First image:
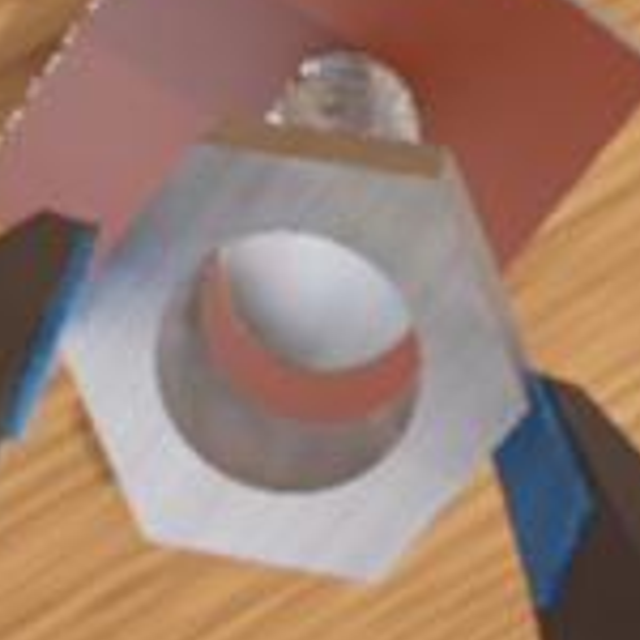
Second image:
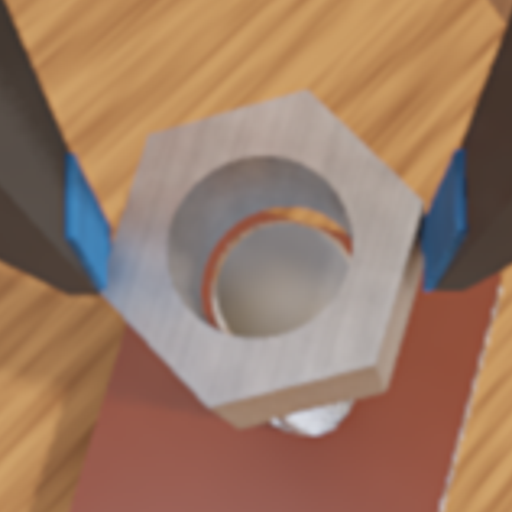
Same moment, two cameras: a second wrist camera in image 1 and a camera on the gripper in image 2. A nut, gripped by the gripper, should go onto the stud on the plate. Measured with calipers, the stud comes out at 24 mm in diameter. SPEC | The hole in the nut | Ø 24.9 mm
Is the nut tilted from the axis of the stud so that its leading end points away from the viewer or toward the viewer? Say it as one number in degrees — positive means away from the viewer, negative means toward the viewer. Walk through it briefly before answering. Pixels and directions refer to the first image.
Leading end at [315, 310]
20 mm back along its center line: [286, 365]
If it were straight, that would be at [306, 377]
The difference has a component of 8.6 px toward the viewer
At about 10.28 px/mm, that's 8.6 / 10.28 = 0.8 mm
Its back end leans asin(0.8 / 20) = 2° that way, so its leading end points away from the viewer
Answer: 2
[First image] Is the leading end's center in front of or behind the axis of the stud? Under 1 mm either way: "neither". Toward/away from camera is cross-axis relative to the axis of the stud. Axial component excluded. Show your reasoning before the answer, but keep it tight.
The first image: leading end at [315, 310], stud at [322, 275]
The second image: leading end at [282, 287], stud at [285, 290]
Let g be the gap along the axis, d the offset away from the first image's camera, and s the offset to the right in the first image
s ≈ -0.2 mm
In the first image it looks 3.7 mm out along the axis: 0.29 g + 0.96 d = 3.7
In the second image it looks 0.6 mm out along the axis: 0.25 g - 0.97 d + 0.01 s = 0.6
Solving: g = 8.0 mm, d = 1.4 mm
Answer: Behind
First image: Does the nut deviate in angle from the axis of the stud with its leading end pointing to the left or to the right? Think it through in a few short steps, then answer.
Leading end at [315, 310]
20 mm back along its center line: [286, 365]
If it were straight, that would be at [306, 377]
The difference has a component of 20.8 px to the left
At about 10.91 px/mm, that's 20.8 / 10.91 = 1.9 mm
Its back end leans asin(1.9 / 20) = 5° that way, so its leading end points to the right
Answer: Right
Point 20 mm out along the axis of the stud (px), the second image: [277, 255]
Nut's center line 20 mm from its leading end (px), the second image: [259, 247]
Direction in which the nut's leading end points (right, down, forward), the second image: [0.13, 0.13, 0.98]
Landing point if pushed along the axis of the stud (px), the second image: [285, 300]
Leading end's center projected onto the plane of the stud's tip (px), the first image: [319, 287]
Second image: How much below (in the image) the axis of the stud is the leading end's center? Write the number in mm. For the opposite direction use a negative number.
1.5
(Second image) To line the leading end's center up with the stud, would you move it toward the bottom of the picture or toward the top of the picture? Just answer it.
Up
